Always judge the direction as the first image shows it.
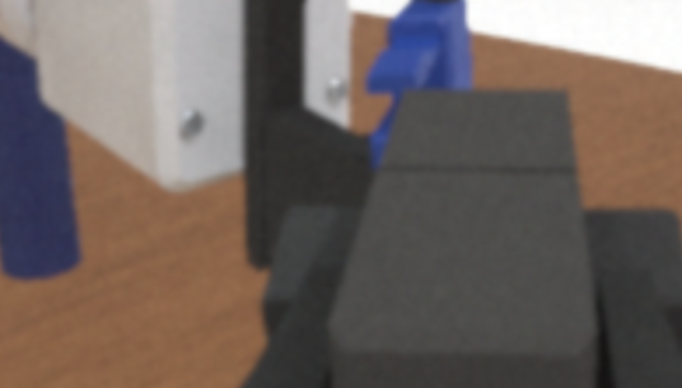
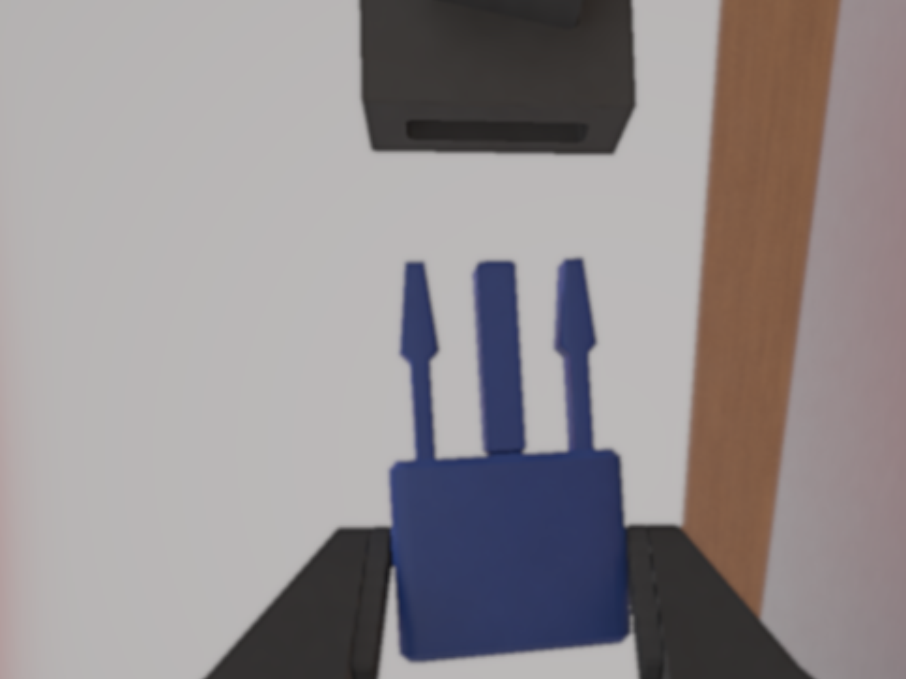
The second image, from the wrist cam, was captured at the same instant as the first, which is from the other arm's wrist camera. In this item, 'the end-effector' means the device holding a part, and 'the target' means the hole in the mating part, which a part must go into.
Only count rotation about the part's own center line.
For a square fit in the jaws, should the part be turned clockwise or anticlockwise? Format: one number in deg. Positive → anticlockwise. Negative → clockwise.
-7
